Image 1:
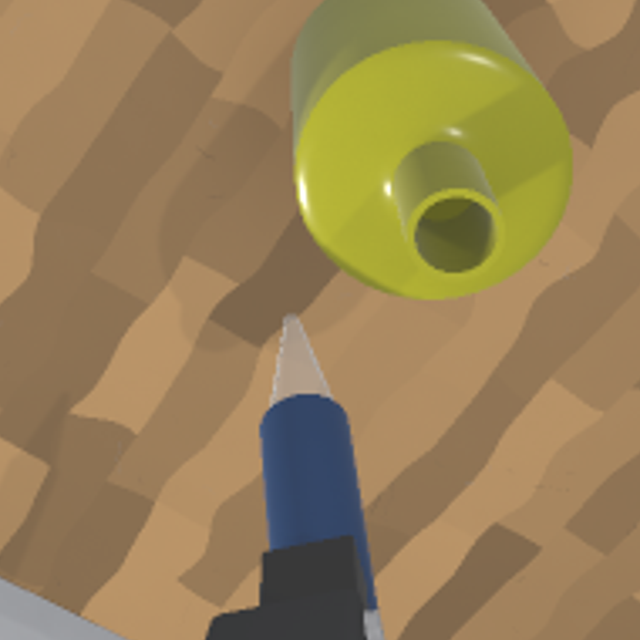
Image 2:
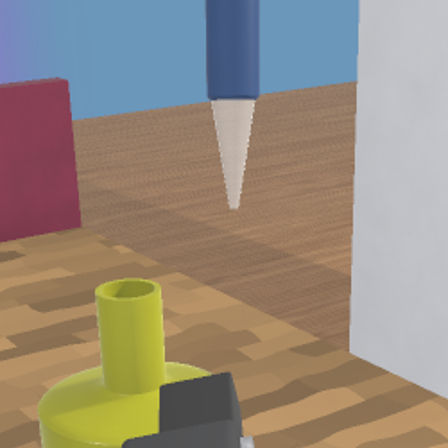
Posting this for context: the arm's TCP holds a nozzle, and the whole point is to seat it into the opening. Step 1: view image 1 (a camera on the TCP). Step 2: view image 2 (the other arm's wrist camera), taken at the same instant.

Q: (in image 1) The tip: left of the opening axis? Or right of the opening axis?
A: Left

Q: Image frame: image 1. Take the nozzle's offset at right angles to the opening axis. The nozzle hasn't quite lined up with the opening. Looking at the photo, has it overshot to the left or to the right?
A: It has overshot to the left.

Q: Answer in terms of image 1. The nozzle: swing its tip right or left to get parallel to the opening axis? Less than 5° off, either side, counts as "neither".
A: neither

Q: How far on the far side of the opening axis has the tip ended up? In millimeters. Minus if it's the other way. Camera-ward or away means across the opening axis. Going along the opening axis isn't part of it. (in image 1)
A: 0.5

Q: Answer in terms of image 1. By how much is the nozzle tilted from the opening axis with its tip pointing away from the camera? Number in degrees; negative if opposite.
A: -11
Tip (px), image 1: (291, 319)
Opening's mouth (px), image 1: (455, 235)
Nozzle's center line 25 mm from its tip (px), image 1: (302, 408)
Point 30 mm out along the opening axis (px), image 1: (476, 299)
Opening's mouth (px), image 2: (128, 289)
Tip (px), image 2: (233, 208)
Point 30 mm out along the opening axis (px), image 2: (120, 188)
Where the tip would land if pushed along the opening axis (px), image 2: (235, 293)
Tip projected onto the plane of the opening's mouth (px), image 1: (290, 265)

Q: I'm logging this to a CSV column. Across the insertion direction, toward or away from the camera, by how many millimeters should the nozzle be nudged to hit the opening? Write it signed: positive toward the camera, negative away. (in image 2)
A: -7.8

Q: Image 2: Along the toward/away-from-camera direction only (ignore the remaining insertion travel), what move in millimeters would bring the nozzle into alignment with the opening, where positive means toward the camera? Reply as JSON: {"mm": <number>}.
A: {"mm": -7.8}
